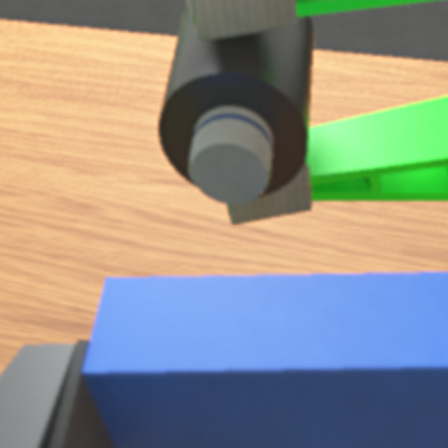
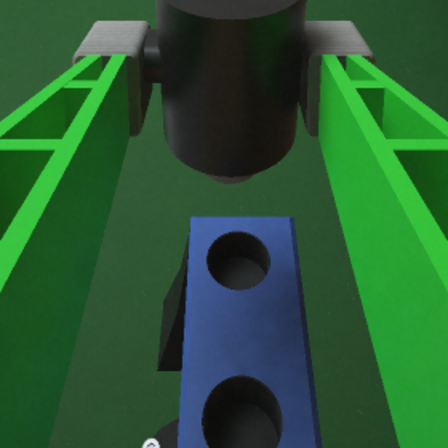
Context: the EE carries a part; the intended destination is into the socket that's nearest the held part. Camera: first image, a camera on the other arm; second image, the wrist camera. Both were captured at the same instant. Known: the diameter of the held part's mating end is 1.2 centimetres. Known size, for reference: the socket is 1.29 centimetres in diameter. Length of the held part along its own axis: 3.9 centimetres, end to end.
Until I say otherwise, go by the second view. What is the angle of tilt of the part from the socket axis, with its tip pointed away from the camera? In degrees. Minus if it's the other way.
0.0
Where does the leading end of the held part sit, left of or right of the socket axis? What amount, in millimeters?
left, 2.0 mm
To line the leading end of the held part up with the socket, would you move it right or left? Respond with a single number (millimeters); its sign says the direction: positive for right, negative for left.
2.0
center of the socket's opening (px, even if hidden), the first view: (213, 326)
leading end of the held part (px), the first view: (229, 174)
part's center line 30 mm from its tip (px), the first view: (244, 63)
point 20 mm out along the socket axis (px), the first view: (227, 224)
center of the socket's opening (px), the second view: (238, 259)
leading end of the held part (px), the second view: (229, 159)
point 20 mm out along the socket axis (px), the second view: (239, 193)
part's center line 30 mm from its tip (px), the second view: (230, 24)
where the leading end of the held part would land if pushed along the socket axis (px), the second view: (229, 258)
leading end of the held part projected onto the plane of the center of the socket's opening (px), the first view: (209, 316)
